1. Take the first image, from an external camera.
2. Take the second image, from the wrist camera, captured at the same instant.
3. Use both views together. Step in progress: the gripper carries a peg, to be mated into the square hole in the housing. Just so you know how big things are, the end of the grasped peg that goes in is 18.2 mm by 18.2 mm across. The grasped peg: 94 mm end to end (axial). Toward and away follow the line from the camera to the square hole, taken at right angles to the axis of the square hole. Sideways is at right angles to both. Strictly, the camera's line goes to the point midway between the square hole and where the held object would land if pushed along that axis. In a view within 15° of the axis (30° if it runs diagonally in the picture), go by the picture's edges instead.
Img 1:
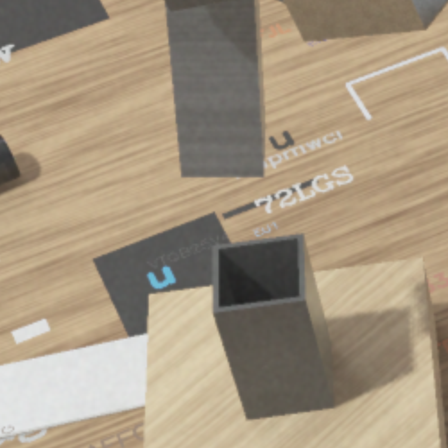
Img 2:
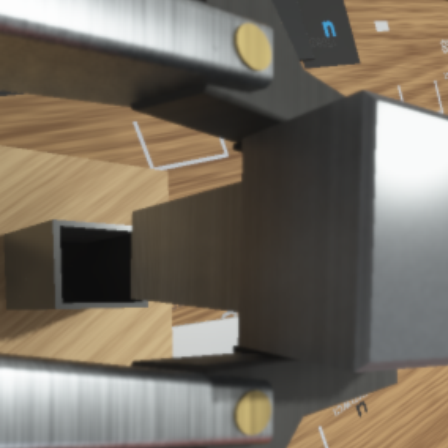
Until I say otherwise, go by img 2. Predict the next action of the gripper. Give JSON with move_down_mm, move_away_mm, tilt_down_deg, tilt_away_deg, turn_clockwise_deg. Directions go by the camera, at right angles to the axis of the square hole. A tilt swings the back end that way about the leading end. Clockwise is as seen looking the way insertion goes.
{"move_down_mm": -0.5, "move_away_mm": 0.1, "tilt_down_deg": -1, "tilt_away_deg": 9, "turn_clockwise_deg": -2}
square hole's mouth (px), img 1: (258, 272)
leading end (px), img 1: (224, 150)
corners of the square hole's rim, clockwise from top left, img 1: (218, 248), (297, 238), (299, 296), (218, 307)
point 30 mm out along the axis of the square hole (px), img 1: (234, 186)
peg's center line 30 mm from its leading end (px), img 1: (216, 46)
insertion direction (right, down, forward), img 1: [0.03, 0.67, 0.74]
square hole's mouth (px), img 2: (103, 265)
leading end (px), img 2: (177, 257)
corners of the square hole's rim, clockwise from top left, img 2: (59, 225), (141, 231), (143, 302), (62, 303)
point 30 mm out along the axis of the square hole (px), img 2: (154, 258)
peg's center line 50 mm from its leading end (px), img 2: (279, 252)
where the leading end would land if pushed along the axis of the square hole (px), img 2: (103, 267)
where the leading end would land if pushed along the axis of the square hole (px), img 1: (258, 271)
